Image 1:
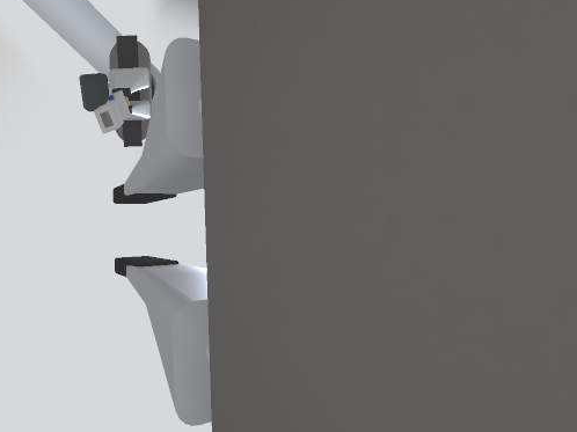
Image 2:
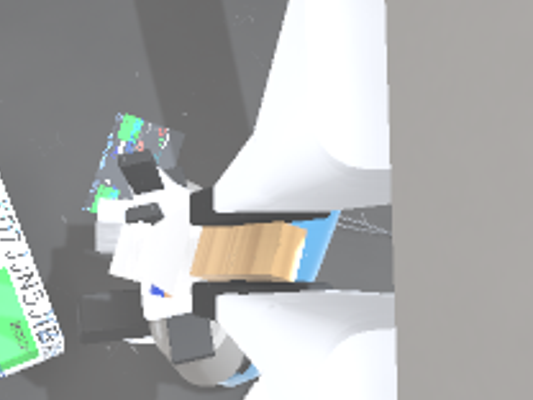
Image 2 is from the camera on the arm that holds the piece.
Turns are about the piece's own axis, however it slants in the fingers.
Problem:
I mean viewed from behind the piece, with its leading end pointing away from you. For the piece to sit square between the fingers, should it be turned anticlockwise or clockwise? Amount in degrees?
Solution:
17.2 degrees anticlockwise

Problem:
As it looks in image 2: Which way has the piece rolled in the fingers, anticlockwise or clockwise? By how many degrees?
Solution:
17.2 degrees clockwise

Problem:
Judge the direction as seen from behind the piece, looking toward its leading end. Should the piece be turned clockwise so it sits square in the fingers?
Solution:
no

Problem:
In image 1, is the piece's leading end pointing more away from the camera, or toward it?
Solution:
toward
